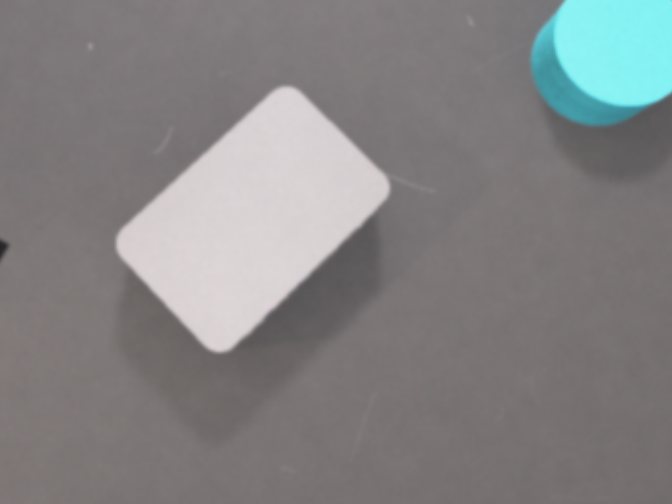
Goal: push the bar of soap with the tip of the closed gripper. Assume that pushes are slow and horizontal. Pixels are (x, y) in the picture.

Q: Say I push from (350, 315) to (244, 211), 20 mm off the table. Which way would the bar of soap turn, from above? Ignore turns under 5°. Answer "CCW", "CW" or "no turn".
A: no turn
